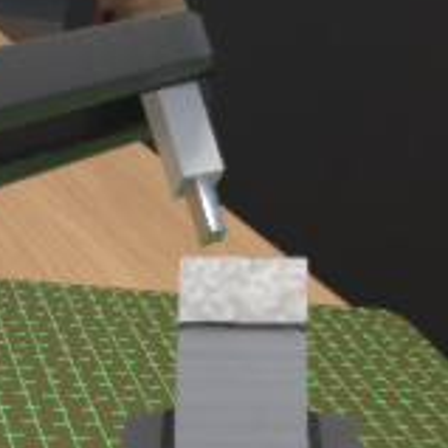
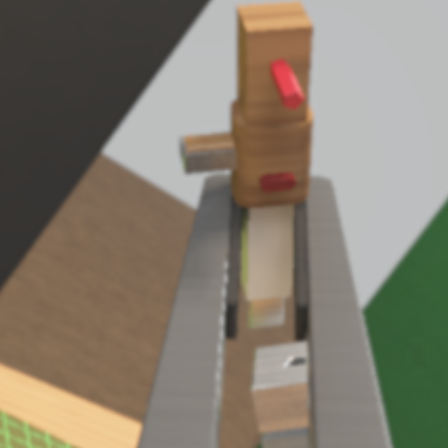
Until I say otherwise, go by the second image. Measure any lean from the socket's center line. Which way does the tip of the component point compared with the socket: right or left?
Left

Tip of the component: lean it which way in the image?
Right

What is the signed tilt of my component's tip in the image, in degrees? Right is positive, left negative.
-9°

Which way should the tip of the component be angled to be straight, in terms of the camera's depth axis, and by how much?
Toward the camera, 19°

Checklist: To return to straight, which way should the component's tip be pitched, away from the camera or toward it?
The tip should be pitched 19° toward the camera.

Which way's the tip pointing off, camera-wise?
Away from the camera.

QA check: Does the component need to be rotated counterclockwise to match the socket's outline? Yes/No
No

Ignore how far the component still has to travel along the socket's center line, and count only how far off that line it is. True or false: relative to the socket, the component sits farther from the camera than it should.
False

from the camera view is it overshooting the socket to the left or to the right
to the left

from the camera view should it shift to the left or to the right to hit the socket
to the right

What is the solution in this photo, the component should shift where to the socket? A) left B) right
B
